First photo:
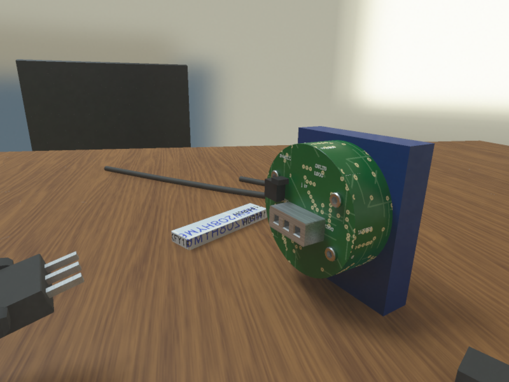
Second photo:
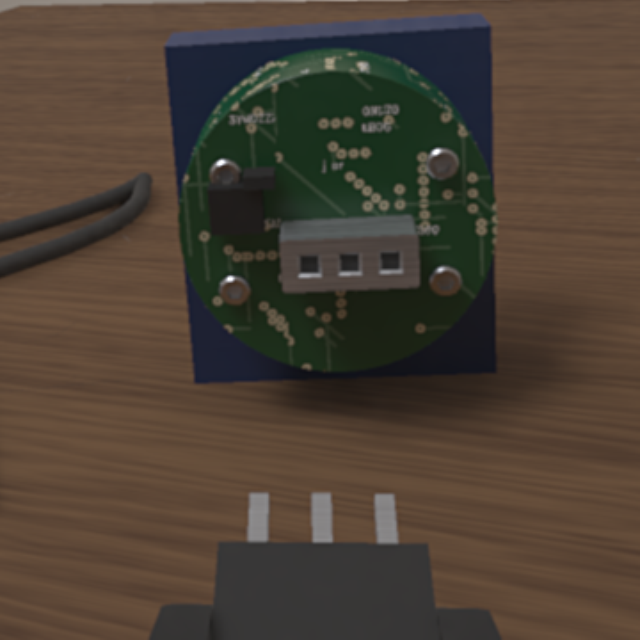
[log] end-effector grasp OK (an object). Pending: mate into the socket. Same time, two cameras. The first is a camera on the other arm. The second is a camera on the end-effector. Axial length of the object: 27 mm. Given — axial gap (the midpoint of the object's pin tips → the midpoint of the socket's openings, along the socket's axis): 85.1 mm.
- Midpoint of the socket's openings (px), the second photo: (349, 263)
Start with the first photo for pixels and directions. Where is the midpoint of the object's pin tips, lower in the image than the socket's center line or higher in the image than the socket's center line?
Higher
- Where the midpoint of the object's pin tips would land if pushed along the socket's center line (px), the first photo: (277, 219)
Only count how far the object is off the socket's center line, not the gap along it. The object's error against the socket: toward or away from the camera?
Away
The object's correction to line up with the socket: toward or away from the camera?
Toward
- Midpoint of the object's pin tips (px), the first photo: (79, 265)
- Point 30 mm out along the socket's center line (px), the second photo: (355, 326)
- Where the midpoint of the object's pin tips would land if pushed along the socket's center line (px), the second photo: (317, 263)
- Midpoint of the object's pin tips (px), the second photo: (321, 500)
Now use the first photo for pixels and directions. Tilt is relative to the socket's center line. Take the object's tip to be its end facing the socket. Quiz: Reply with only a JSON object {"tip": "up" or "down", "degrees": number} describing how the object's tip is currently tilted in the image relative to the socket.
{"tip": "up", "degrees": 13}
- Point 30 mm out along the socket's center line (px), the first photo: (228, 239)
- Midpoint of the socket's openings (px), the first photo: (285, 225)
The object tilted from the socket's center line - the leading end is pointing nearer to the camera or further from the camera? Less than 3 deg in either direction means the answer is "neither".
Nearer
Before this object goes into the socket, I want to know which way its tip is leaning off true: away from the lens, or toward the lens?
Toward the lens
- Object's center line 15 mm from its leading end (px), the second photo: (323, 595)
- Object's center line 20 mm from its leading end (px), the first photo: (15, 294)
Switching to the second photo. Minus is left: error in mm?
-6.3 mm
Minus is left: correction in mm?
6.3 mm
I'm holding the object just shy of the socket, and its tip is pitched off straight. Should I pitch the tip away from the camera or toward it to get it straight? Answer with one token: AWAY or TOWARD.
AWAY
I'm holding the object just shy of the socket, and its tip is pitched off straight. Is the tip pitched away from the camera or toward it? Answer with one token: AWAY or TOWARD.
TOWARD
